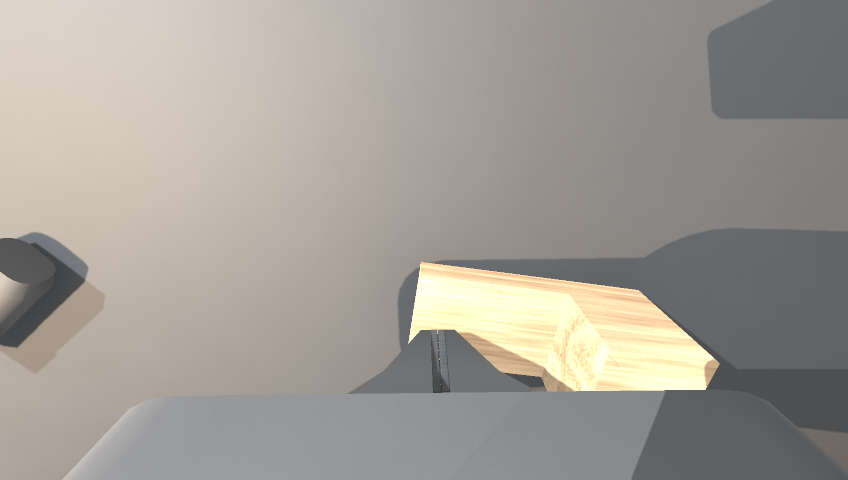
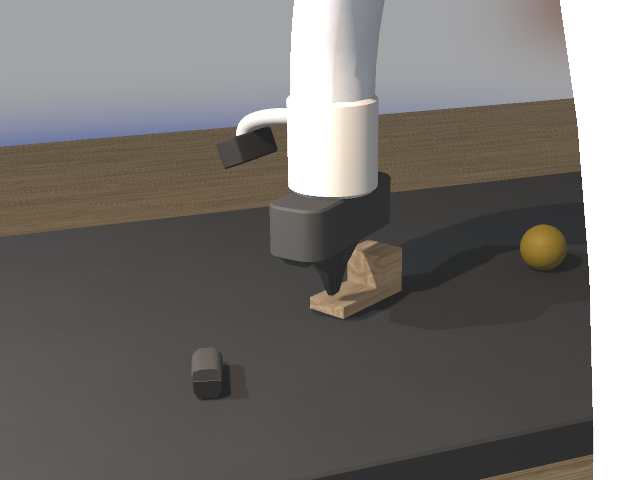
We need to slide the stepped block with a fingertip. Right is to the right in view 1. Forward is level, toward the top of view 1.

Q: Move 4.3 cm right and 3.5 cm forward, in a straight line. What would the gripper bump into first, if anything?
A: Nothing
